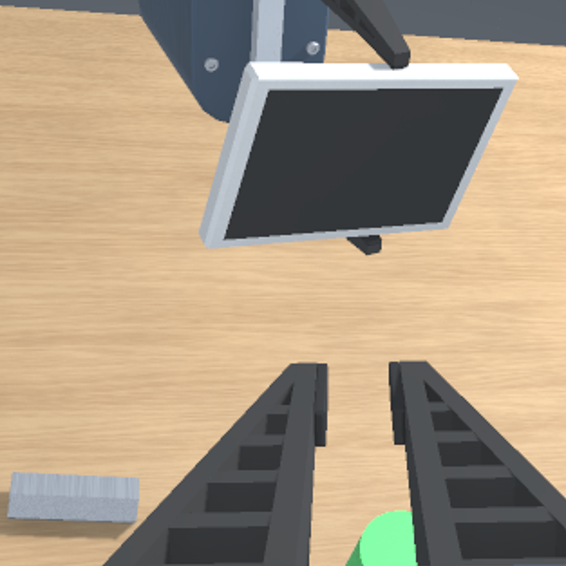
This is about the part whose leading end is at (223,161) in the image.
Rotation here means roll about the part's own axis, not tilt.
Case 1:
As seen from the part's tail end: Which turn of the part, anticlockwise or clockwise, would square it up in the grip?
Clockwise
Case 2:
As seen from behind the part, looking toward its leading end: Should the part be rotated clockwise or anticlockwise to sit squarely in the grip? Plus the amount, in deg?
5° clockwise
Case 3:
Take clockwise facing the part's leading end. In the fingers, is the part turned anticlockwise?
No
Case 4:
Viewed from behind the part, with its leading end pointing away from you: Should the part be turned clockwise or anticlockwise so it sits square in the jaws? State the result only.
Clockwise
